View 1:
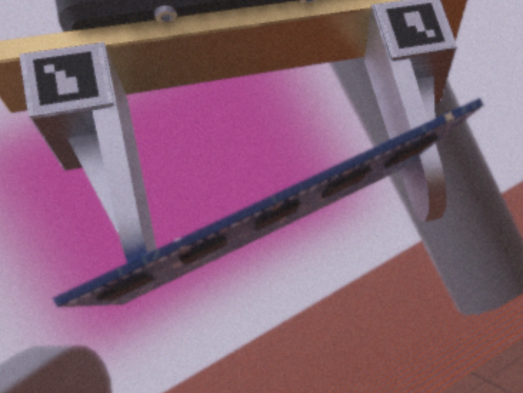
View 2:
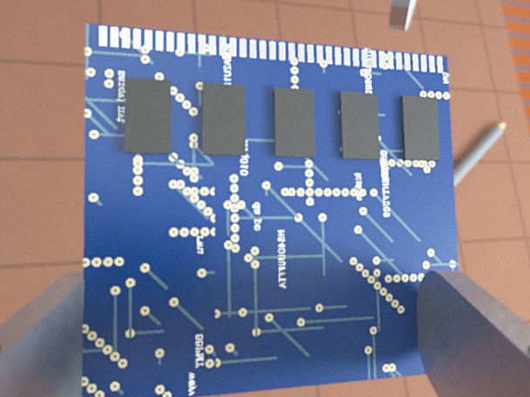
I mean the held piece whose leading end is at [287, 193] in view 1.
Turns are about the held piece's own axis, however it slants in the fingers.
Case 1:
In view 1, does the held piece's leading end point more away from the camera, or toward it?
toward
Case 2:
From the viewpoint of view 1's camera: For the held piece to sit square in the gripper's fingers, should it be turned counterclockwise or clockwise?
clockwise
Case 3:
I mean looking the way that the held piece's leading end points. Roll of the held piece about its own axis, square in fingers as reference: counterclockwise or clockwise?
clockwise
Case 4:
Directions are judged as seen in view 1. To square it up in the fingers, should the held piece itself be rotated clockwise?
yes
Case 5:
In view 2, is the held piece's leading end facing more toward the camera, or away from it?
away
